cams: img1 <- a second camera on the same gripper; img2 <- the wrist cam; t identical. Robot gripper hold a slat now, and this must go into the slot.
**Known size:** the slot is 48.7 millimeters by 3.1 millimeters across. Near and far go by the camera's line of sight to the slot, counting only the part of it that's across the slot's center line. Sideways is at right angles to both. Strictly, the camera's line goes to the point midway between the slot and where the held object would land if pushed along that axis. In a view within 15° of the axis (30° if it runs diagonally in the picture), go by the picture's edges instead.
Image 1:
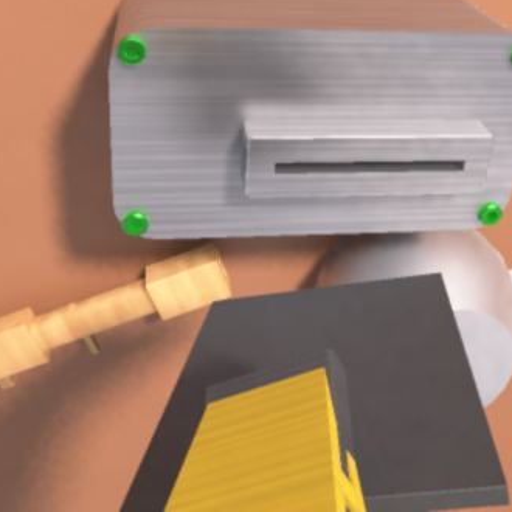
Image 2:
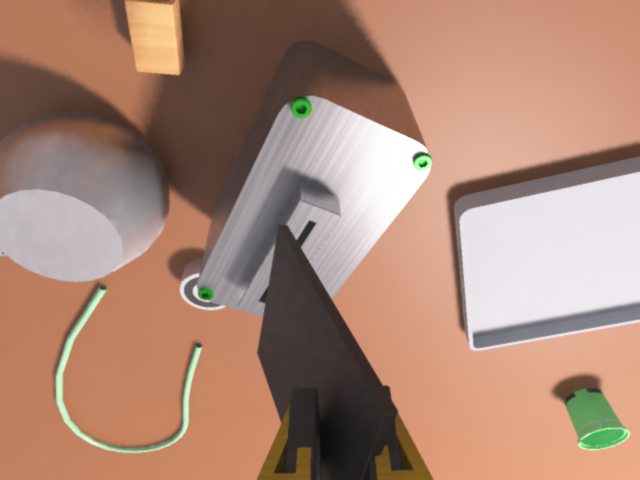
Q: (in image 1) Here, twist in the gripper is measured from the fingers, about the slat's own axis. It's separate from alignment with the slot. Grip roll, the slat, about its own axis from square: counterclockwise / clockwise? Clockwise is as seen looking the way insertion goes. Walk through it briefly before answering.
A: Across its leading end, its midline runs from [214, 306] to [441, 277]
Square in the fingers, that would run from [222, 331] to [434, 250]
So it's rolled about 14° clockwise
Answer: Clockwise
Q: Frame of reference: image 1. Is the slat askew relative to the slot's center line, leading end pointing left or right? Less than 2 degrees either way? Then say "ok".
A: Right
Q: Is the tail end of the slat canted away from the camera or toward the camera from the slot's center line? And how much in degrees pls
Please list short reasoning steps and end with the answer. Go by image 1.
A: Leading end at [325, 292]
20 mm back along its center line: [321, 337]
If it were straight, that would be at [348, 360]
The difference has a component of 26.3 px toward the camera
At about 4.13 px/mm, that's 26.3 / 4.13 = 6.4 mm
Its tail end leans asin(6.4 / 20) = 19° that way, so its leading end points away from the camera
Answer: 19 degrees toward
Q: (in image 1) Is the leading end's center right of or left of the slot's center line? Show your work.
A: Leading end at [325, 292], slot at [371, 166]
Gap along the axis ≈ 33.0 mm
Pushed straight in, it lands at [297, 210]
Its miss has a component of 85.2 px left
Scale that way ≈ 4.01 px/mm
Offset = 85.2 / 4.01 = 21.2 mm
Answer: Left
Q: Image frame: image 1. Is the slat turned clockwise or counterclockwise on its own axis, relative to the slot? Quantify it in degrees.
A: 14 degrees counterclockwise
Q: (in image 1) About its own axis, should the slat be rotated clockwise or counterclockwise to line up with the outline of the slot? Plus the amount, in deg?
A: 14 degrees clockwise
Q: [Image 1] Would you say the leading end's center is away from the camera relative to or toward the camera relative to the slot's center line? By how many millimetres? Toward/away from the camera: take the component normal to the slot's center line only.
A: 2.8 mm away
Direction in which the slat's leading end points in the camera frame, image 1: [0.11, -0.19, 0.98]
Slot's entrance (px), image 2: [285, 265]
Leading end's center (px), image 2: [270, 293]
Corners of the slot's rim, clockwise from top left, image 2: [309, 220], [316, 222], [265, 303], [258, 301]
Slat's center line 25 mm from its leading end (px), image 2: [296, 351]
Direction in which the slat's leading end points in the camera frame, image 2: [-0.36, -0.51, 0.78]
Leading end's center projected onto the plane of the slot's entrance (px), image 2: [274, 223]
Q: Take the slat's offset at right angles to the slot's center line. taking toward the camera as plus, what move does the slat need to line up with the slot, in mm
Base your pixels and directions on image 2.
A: -21.0 mm
